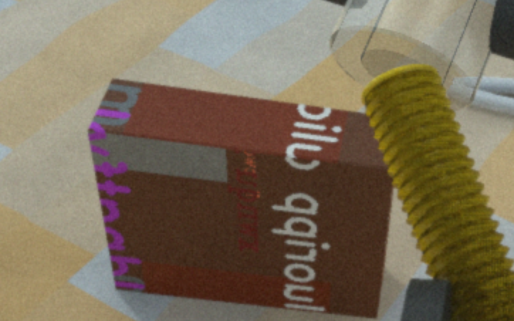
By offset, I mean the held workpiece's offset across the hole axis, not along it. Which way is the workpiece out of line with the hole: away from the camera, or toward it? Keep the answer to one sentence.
It is out of line toward the camera.

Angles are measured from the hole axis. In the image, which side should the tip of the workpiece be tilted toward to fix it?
Right
